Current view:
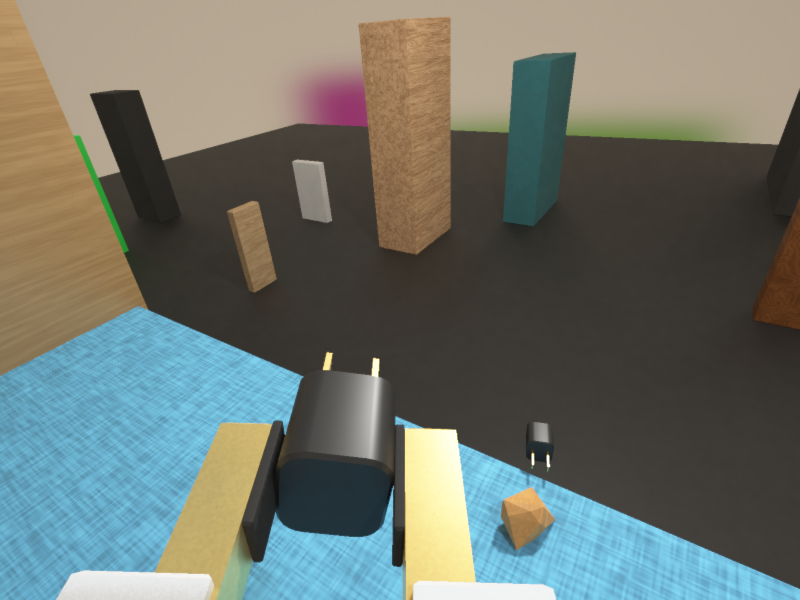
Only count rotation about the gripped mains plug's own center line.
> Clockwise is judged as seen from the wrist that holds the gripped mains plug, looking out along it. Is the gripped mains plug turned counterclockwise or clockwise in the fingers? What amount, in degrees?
7° clockwise

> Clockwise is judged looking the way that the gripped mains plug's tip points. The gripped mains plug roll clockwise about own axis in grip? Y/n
yes
